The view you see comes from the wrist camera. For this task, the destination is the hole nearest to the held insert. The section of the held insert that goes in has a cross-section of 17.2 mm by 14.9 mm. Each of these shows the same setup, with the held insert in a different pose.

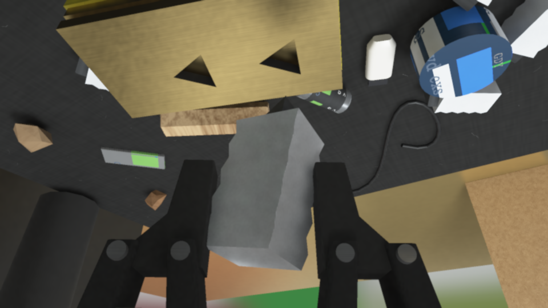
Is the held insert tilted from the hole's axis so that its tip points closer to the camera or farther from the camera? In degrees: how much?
closer, 2°
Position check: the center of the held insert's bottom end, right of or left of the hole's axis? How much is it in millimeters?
left, 0.4 mm
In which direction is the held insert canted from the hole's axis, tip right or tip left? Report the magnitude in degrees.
right, 11°
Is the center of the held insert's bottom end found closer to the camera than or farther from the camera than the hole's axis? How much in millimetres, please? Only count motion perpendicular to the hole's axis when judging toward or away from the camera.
closer, 2.9 mm
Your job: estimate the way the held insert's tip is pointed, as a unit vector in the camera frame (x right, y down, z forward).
[0.20, -0.84, 0.50]

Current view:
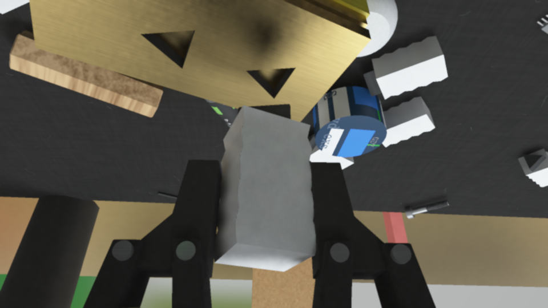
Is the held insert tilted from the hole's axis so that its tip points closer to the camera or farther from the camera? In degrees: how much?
0°
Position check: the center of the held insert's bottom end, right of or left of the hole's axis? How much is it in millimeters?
left, 2.0 mm
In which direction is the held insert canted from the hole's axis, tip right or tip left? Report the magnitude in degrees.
0°
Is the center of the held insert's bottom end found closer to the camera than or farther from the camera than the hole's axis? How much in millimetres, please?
closer, 1.2 mm
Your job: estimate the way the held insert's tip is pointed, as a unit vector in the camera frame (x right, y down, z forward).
[0.00, -0.83, 0.55]

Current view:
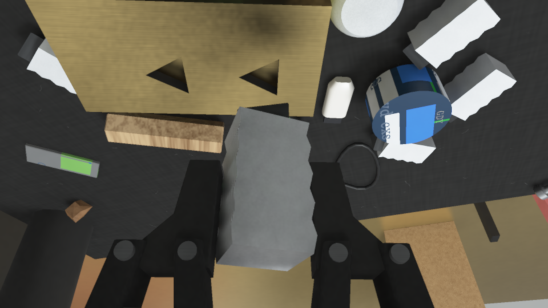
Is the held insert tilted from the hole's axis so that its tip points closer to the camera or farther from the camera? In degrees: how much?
closer, 5°
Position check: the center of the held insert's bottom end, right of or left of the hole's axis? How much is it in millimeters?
right, 0.6 mm
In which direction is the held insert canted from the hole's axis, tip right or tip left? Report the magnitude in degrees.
0°
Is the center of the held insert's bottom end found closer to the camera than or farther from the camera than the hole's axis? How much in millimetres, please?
closer, 4.6 mm
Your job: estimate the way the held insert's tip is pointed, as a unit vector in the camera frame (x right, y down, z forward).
[0.00, -0.83, 0.55]

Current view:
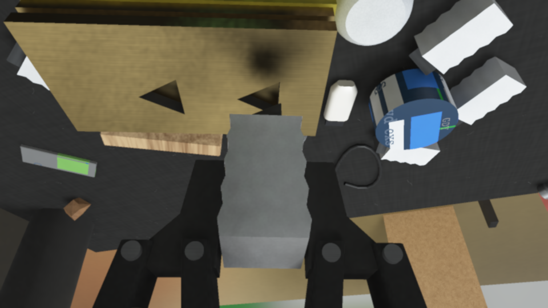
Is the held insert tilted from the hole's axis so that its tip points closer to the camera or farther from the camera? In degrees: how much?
farther, 5°
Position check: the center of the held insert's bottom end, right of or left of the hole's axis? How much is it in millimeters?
right, 0.4 mm
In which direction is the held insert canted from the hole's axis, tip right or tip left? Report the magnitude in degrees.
0°
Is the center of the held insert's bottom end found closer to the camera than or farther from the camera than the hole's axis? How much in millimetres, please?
closer, 2.6 mm
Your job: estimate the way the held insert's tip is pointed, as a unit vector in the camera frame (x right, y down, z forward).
[0.00, -0.75, 0.66]

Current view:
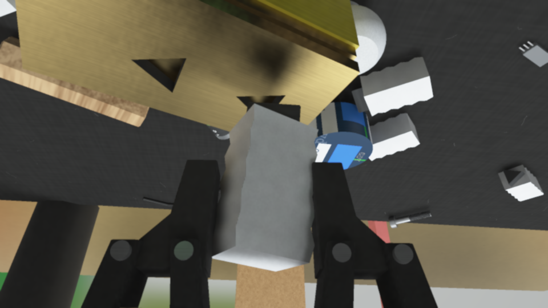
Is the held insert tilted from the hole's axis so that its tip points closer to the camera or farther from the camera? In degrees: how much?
closer, 4°
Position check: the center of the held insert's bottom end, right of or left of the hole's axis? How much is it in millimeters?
right, 4.6 mm
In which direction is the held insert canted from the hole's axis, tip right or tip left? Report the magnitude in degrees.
right, 5°
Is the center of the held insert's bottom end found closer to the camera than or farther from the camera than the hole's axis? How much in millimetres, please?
closer, 9.1 mm
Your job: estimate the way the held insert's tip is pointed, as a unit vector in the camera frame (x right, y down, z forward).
[0.09, -0.87, 0.49]

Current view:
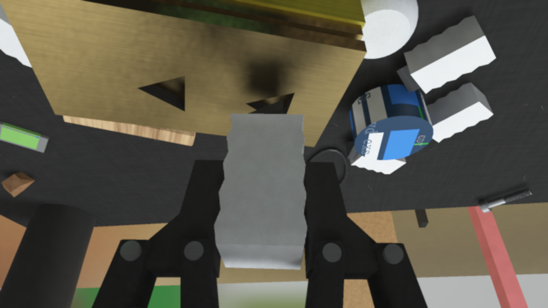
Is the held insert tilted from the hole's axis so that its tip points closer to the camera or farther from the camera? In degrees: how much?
farther, 2°
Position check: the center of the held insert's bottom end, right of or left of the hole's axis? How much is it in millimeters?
left, 1.8 mm
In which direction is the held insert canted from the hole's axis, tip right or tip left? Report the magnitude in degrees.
right, 2°
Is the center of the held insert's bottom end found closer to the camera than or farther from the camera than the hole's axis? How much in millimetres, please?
closer, 2.7 mm
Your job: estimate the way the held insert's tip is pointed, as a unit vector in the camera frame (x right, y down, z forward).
[0.03, -0.81, 0.59]

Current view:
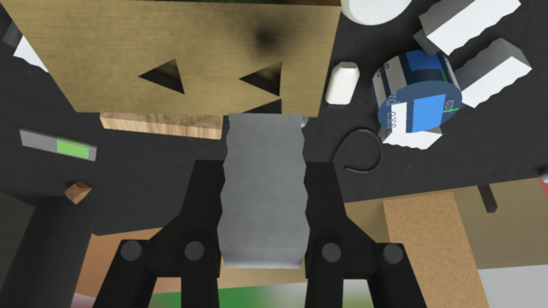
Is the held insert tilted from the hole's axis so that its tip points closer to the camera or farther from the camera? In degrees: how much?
0°
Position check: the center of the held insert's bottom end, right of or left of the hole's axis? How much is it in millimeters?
0.0 mm
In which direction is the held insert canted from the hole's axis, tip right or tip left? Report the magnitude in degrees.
0°
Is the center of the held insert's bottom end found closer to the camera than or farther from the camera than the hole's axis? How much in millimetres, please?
0.0 mm
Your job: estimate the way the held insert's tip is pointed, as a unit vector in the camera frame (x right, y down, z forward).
[0.00, -0.83, 0.55]
